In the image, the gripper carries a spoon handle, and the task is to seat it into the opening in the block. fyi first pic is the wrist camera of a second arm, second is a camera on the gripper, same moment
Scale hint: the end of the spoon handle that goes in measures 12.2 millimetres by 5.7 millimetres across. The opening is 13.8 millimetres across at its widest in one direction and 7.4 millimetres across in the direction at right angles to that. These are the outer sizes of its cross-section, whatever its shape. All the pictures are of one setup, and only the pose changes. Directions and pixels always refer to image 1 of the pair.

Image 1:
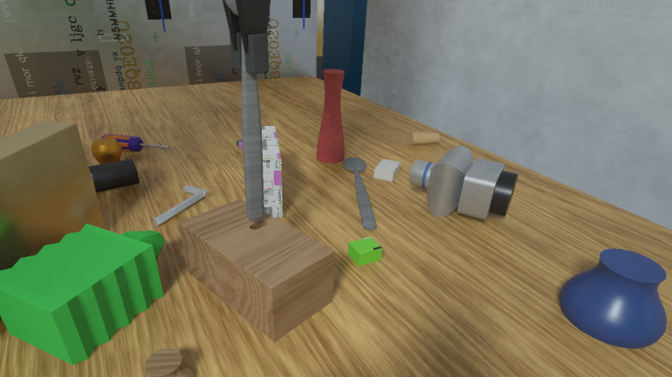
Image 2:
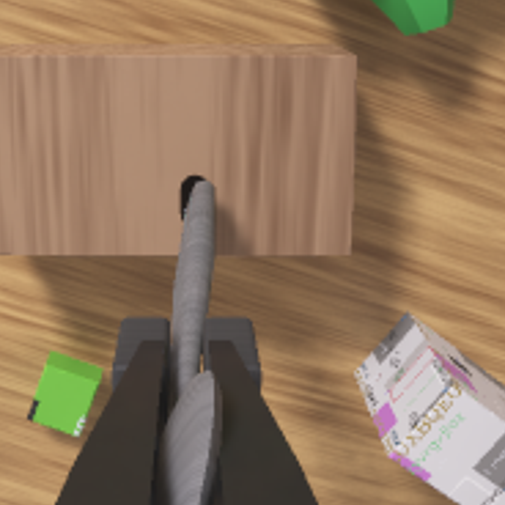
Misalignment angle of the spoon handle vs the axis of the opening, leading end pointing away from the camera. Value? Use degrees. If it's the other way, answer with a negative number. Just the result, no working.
1.7

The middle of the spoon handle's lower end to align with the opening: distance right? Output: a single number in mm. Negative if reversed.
1.9

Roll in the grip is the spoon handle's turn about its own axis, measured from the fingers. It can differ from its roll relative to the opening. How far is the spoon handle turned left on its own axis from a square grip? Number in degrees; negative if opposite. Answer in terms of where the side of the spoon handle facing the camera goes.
17.6

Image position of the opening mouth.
[258, 225]

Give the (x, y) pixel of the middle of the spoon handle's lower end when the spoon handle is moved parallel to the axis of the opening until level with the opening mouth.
[256, 224]

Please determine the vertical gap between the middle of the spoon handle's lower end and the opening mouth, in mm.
4.5 mm

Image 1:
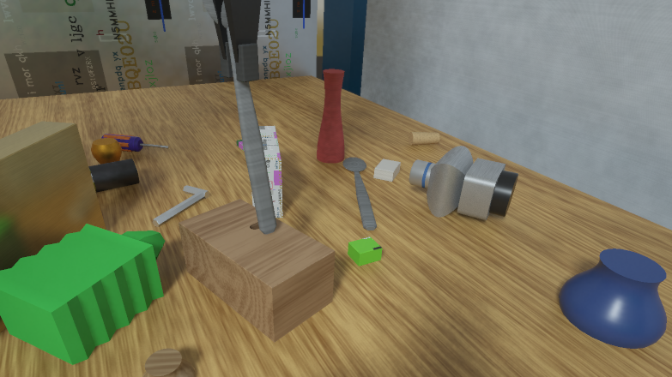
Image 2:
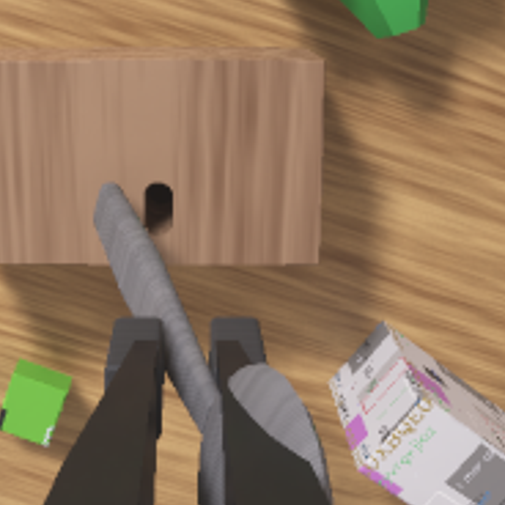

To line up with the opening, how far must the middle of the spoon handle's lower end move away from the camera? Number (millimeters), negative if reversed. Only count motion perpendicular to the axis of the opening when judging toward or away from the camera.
11.4

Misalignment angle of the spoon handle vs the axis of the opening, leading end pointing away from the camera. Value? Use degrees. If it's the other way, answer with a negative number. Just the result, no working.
-8.4

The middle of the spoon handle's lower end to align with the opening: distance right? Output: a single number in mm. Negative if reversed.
-6.6

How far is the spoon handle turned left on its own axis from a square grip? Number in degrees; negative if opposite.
14.3

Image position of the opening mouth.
[258, 225]

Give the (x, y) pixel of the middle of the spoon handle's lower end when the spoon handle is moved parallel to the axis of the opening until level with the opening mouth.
[269, 233]

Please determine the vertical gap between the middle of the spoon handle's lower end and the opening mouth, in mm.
0.6 mm

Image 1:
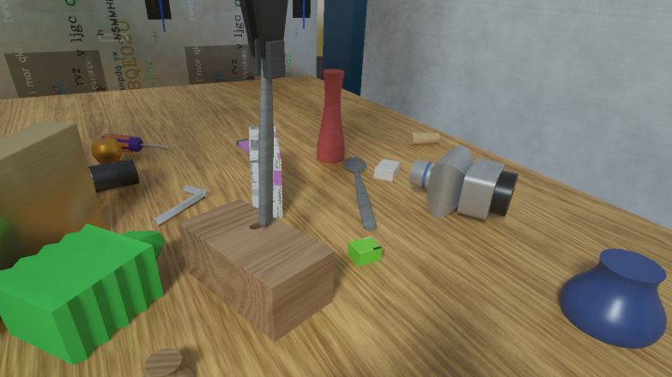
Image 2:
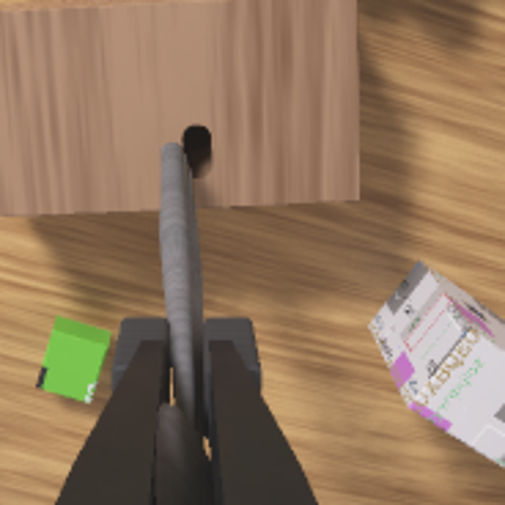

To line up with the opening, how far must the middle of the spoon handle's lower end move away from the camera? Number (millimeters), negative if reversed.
3.1

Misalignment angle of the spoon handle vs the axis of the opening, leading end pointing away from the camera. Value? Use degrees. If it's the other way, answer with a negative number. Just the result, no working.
-3.3

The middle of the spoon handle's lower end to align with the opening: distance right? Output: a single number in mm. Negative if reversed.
-4.6

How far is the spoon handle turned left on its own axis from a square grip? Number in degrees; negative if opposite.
-18.9

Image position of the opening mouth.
[258, 225]

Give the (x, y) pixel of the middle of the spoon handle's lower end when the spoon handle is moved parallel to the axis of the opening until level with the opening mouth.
[265, 226]

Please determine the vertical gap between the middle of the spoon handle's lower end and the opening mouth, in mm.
1.2 mm

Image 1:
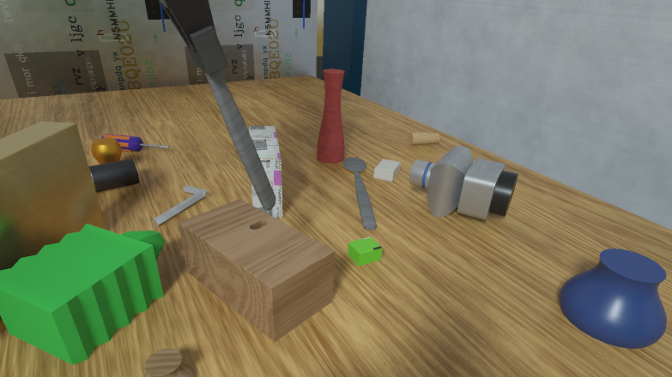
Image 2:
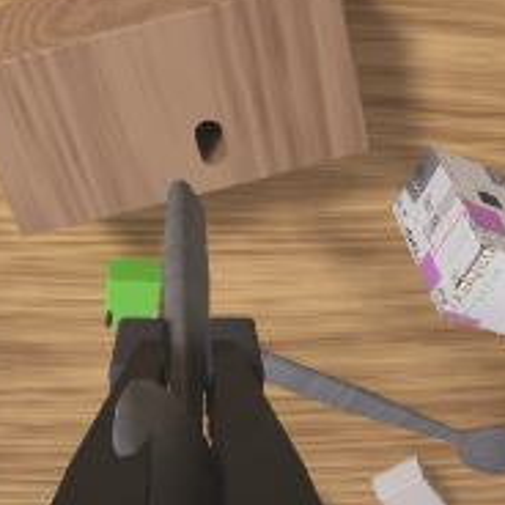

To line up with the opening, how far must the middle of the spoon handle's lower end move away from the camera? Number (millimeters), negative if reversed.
4.5

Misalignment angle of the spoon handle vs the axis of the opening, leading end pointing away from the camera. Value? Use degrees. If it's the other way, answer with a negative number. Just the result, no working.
12.3

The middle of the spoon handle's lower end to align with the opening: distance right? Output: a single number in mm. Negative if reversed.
-8.9

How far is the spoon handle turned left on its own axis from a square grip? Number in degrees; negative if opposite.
-29.8

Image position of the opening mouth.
[258, 225]

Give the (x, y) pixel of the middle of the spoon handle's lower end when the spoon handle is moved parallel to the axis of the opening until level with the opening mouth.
[272, 227]

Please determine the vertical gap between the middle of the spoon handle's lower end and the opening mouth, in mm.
16.4 mm
